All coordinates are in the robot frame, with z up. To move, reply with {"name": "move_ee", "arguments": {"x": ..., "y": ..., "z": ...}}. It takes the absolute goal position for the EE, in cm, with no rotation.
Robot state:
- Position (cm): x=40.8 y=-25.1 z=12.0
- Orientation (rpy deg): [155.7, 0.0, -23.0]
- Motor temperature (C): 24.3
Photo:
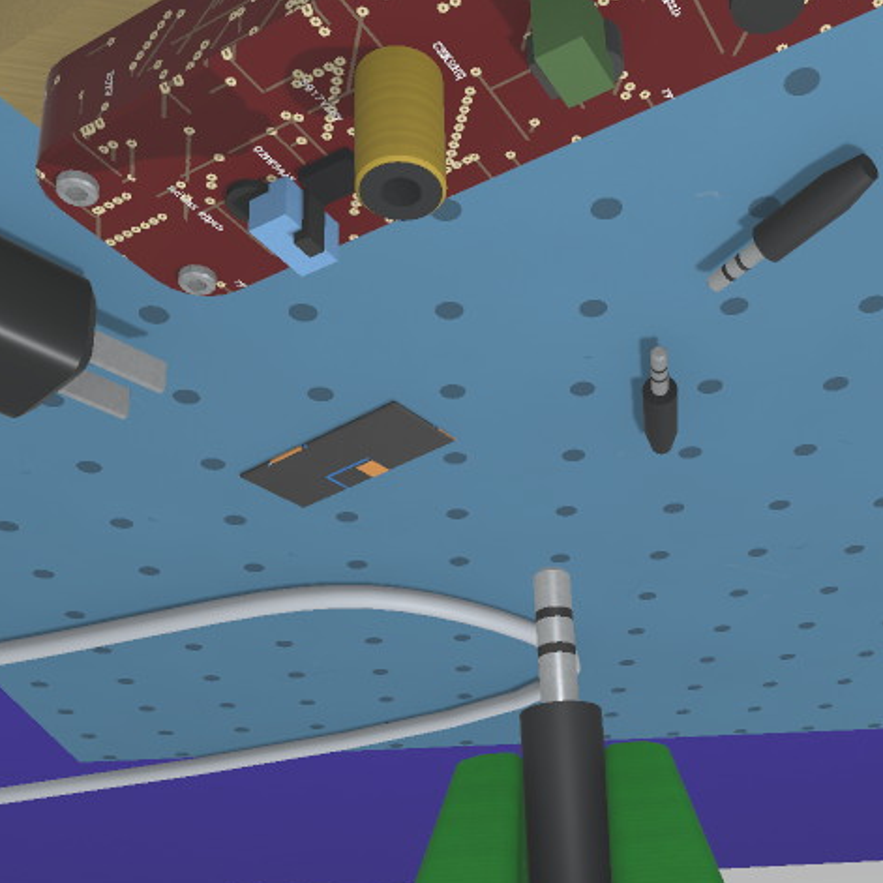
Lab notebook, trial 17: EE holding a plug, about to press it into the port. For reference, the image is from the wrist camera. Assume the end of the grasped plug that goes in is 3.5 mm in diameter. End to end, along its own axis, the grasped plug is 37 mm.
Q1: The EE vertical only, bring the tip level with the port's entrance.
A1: {"name": "move_ee", "arguments": {"x": 40.8, "y": -25.1, "z": 7.8}}
